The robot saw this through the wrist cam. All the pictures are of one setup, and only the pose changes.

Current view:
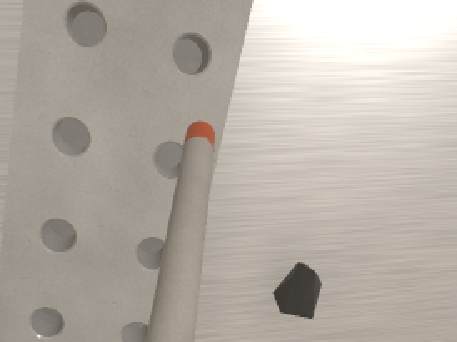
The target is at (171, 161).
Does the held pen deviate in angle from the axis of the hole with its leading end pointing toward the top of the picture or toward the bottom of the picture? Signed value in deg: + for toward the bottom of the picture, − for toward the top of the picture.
-18
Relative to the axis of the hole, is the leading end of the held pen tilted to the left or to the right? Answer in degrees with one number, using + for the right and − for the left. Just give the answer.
10
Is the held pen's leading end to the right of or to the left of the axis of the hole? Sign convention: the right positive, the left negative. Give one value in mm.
8.2

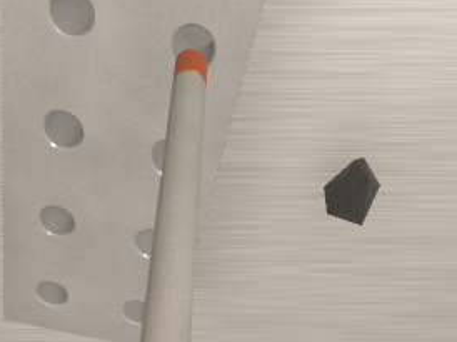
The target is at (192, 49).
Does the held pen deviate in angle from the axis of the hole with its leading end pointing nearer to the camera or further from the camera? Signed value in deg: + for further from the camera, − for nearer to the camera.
-10
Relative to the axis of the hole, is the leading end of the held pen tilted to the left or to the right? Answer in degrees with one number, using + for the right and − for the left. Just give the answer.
-4
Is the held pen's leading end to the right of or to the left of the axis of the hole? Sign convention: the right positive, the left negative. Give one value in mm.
0.5

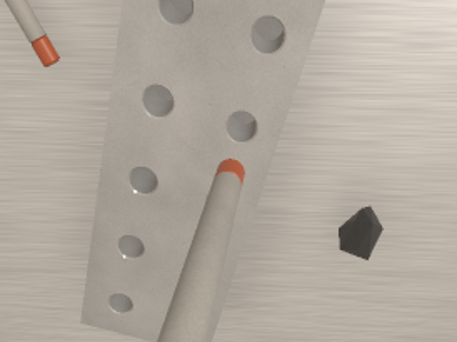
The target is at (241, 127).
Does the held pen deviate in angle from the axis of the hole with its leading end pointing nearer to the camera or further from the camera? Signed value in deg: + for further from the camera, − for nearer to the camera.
2
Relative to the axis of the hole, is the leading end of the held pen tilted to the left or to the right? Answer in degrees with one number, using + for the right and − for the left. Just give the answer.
2

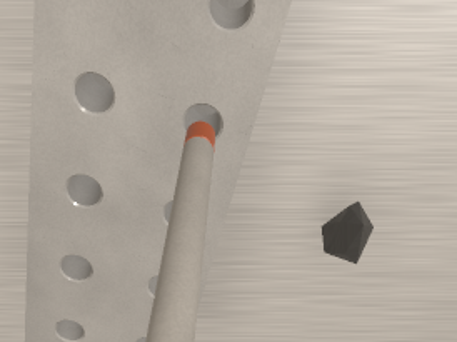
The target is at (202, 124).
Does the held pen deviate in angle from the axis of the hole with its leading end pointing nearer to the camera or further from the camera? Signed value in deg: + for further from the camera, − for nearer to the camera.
0
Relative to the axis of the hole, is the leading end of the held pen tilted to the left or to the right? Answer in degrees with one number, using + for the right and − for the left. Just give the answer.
0
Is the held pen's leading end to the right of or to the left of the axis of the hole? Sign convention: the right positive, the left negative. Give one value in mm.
0.0

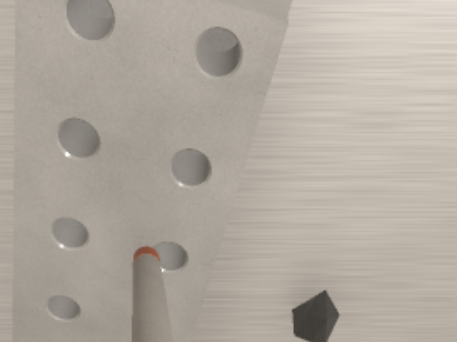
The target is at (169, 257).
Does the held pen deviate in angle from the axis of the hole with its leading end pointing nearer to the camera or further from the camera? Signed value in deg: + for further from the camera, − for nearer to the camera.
23
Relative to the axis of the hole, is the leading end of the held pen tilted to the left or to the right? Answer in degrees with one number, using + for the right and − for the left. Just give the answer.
-5
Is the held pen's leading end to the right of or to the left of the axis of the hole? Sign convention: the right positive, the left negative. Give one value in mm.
-7.8

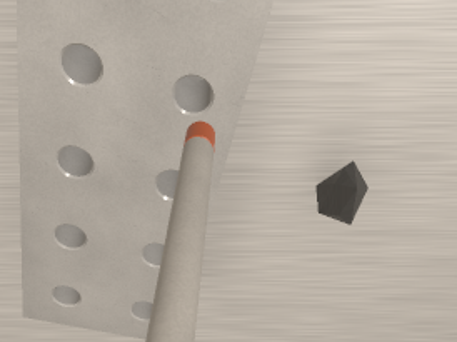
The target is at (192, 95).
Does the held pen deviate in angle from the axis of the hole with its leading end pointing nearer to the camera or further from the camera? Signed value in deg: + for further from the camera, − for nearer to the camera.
7
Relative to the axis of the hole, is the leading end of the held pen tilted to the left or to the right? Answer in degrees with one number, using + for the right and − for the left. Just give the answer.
1
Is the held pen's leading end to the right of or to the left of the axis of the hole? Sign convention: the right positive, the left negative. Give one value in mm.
3.9
